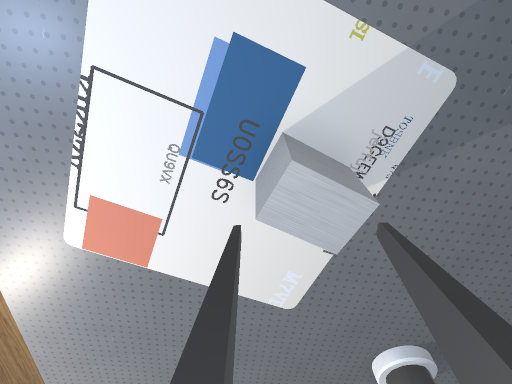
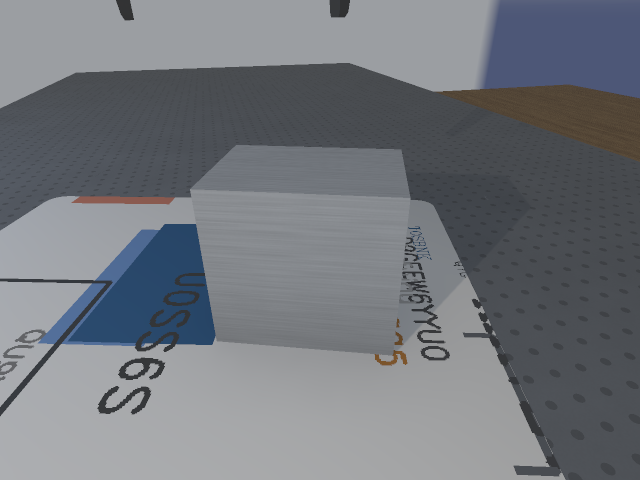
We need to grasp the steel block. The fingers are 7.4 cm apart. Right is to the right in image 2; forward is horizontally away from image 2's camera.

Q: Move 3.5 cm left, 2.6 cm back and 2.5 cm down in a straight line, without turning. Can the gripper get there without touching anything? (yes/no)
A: yes
